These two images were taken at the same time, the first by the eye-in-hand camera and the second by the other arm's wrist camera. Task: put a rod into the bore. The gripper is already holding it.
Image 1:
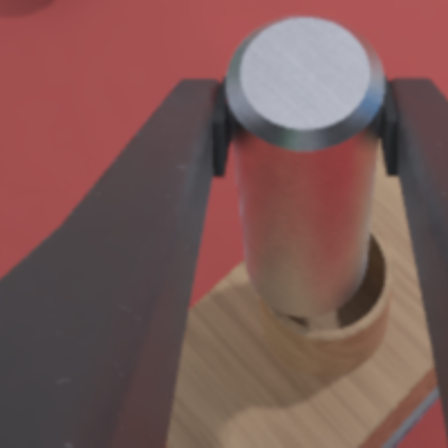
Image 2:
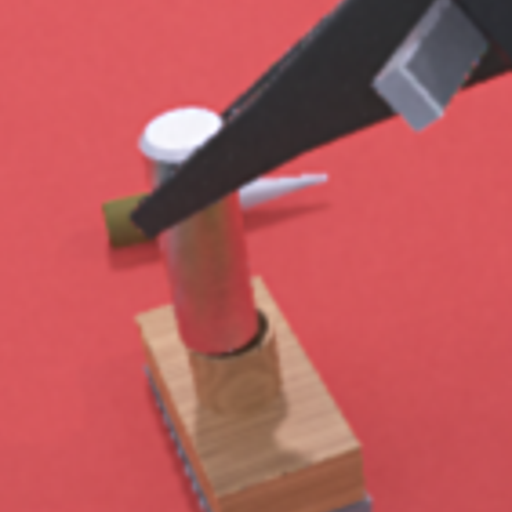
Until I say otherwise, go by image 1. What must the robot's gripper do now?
Move the rod 3.4 mm right and 0.8 mm towards the camera. Then push it straight in.
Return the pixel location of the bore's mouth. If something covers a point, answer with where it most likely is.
(325, 269)
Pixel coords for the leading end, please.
(306, 260)
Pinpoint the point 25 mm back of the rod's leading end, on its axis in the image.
(305, 196)
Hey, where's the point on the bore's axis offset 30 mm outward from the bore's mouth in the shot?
(328, 191)
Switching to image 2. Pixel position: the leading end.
(219, 332)
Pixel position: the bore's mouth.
(228, 329)
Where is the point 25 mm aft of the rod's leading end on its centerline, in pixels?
(205, 255)
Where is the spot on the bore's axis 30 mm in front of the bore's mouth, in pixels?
(212, 236)
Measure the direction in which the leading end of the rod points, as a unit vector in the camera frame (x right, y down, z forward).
[0.04, 0.69, 0.73]
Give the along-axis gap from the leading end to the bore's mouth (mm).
1.6
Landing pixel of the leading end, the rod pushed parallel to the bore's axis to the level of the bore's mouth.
(220, 337)
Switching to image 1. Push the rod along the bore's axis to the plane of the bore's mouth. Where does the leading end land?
(306, 264)
